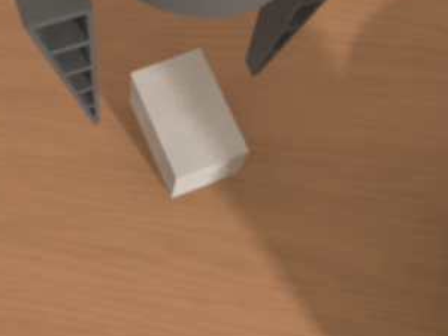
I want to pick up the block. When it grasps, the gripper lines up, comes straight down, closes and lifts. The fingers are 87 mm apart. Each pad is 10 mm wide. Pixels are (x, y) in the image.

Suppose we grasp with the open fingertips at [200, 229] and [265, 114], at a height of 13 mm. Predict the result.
It slips out as the fingers close.
